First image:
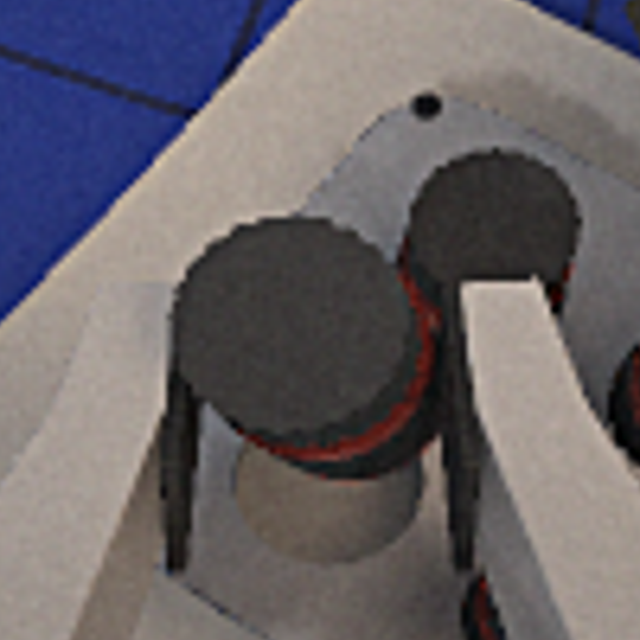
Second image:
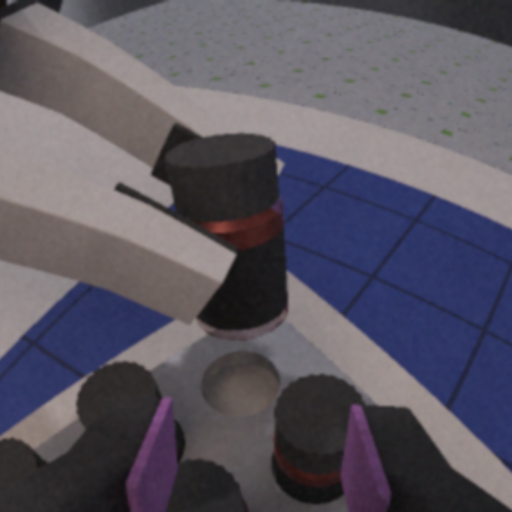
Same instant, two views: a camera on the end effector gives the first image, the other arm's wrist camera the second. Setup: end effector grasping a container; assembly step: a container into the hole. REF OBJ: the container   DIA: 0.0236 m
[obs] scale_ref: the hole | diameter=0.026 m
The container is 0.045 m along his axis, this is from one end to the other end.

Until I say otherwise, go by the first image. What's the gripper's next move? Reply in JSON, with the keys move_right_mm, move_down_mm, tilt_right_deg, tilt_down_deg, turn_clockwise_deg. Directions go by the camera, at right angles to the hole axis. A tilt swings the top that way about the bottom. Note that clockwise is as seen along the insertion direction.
{"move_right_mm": -3.0, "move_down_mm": 5.1, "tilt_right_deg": 8, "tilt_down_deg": -4, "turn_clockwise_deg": 0}
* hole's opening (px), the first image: (328, 480)
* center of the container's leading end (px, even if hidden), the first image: (353, 392)
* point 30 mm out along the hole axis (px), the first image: (327, 441)
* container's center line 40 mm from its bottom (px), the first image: (295, 331)
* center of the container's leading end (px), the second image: (242, 315)
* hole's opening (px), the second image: (240, 382)
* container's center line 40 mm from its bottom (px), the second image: (222, 168)
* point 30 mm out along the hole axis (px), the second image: (230, 320)
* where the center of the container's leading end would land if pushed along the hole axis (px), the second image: (252, 392)
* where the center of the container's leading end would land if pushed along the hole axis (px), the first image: (350, 447)
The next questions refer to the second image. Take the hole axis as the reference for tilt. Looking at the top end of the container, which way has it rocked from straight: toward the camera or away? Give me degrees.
Away from the camera, 9°
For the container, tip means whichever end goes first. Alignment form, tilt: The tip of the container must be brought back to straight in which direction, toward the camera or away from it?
The tip must be brought back 9° away from the camera.
